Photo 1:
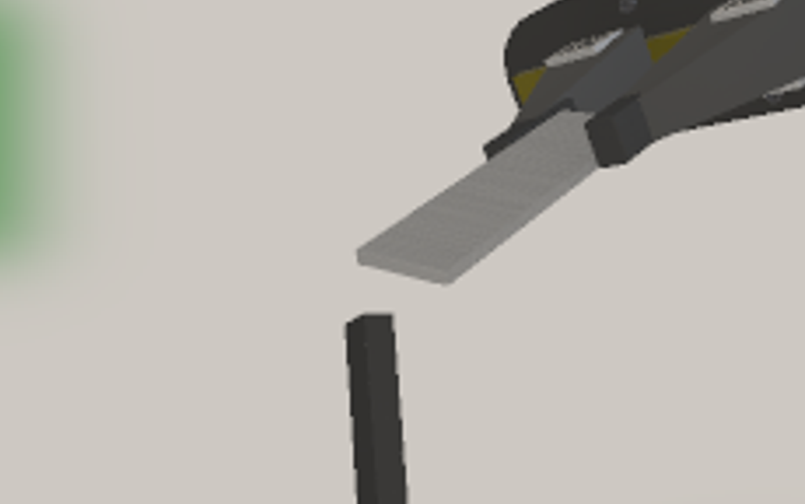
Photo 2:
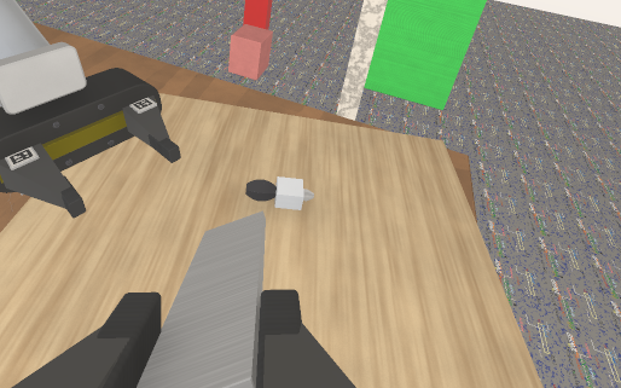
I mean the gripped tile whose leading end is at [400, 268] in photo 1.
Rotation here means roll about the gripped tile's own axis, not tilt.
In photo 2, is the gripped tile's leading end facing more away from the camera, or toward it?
Away
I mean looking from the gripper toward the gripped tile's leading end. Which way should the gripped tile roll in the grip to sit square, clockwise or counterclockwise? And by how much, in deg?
Clockwise, 18°
